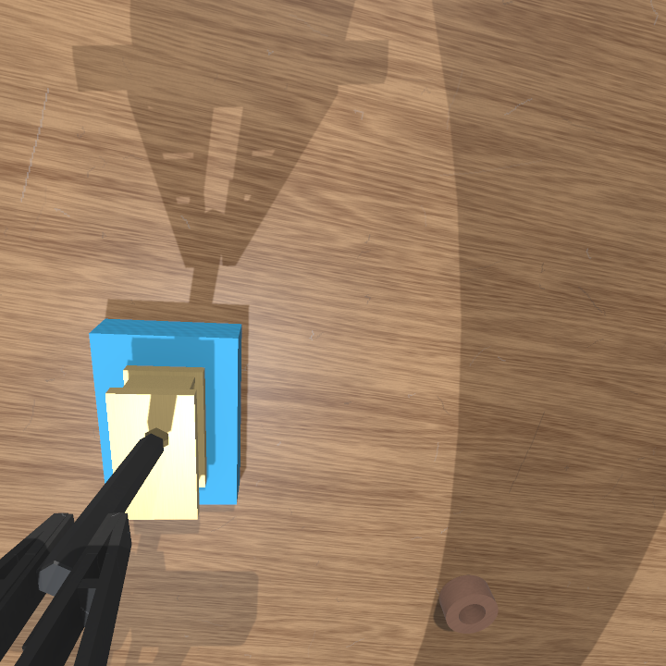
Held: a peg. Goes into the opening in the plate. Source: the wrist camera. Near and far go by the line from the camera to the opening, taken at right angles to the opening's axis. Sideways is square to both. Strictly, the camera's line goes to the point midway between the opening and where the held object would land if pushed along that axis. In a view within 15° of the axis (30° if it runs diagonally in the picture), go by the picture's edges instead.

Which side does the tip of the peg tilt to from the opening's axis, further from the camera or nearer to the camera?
further
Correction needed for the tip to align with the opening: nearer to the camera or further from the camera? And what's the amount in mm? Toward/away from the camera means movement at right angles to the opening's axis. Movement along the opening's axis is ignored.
further, 2.0 mm
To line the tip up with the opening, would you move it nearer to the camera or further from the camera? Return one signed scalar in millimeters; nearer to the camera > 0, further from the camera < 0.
-2.0
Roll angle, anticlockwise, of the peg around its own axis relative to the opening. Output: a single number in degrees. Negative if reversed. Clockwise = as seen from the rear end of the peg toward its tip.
3.6
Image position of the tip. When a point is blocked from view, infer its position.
(152,444)
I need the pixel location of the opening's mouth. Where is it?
(156,439)
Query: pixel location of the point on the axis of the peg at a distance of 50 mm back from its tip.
(98,520)
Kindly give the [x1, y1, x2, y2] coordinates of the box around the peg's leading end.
[141, 434, 162, 455]
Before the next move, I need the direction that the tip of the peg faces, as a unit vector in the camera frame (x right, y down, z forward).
[-0.07, -0.18, 0.98]
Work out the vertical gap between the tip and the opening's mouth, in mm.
7.2 mm
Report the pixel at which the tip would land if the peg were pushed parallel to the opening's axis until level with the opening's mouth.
(156,434)
